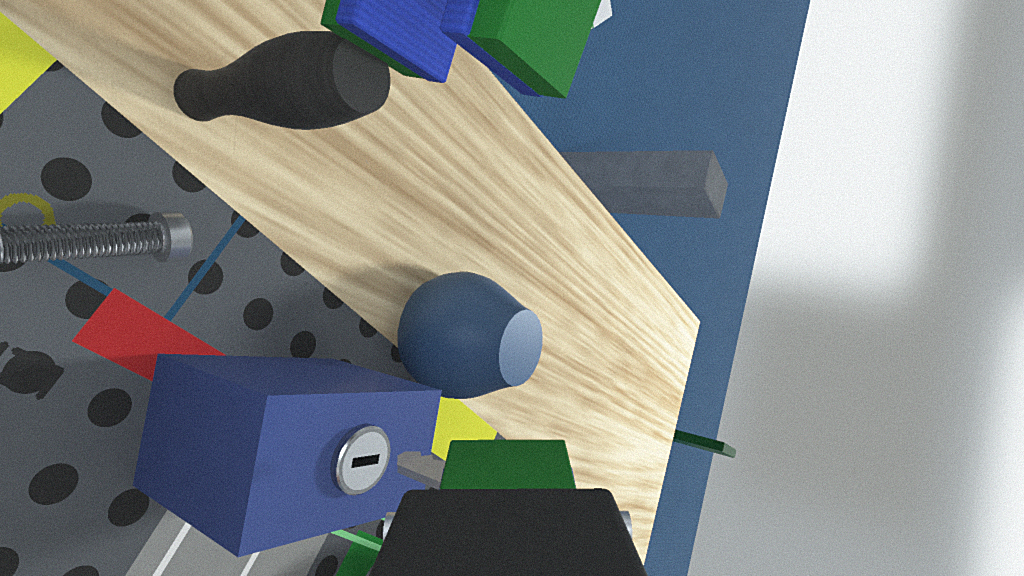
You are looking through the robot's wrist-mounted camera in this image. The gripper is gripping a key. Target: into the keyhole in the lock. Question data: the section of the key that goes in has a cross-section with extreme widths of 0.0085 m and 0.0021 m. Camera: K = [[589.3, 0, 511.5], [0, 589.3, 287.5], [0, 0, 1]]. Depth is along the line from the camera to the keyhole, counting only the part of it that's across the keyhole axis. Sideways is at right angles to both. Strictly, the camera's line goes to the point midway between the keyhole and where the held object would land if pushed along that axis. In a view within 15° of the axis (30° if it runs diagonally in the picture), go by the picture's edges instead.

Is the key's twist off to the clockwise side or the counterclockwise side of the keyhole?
counterclockwise
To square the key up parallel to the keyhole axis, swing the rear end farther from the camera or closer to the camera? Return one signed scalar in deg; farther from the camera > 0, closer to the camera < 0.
0
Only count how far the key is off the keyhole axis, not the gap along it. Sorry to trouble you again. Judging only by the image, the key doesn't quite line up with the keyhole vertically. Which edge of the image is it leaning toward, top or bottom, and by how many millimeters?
Top, 3.8 mm
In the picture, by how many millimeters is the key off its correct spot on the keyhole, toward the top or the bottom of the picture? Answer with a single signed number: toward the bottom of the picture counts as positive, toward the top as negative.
-3.8 mm
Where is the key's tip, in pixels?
(401, 457)
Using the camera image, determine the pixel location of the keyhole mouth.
(365, 460)
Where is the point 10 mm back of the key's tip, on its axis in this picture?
(432, 469)
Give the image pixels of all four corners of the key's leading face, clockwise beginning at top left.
(397, 455), (405, 451), (405, 459), (397, 463)
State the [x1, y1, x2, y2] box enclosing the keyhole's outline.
[350, 453, 379, 468]
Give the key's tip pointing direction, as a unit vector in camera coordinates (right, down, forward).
[-0.82, -0.12, 0.57]
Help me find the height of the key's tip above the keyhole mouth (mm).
11.7
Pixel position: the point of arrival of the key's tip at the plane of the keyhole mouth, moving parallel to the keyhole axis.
(368, 444)
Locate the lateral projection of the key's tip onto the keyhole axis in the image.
(398, 474)
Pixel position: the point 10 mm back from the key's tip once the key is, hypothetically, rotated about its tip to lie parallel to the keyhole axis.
(432, 469)
